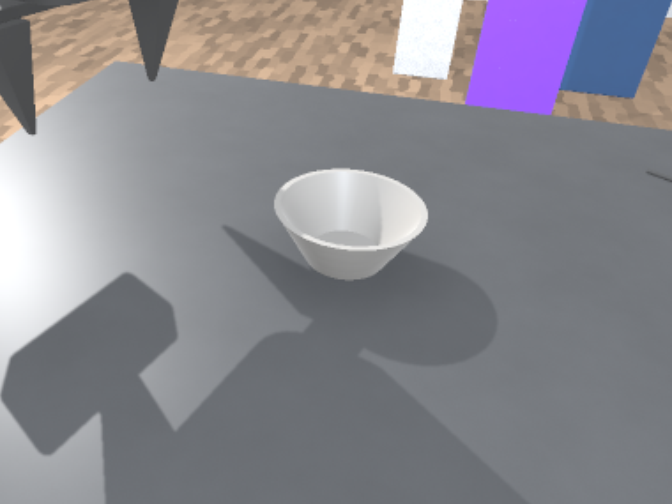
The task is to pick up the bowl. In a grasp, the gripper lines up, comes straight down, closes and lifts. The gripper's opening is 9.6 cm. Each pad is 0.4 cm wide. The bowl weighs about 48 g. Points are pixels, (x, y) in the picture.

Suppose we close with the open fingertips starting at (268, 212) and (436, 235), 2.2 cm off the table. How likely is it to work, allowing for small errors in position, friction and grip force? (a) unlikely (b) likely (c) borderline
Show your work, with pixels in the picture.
Way in: clear.
The fingers overlap it by 1.2 cm from their tips.
Width at the pads: 8.4 cm
Once gripped, the pads press on it head-on.
Weight: about 48 g
Center of mass: (347, 233), 0.3 cm horizontally from the middle of where it's gripped
The pads can hold that.
Answer: b
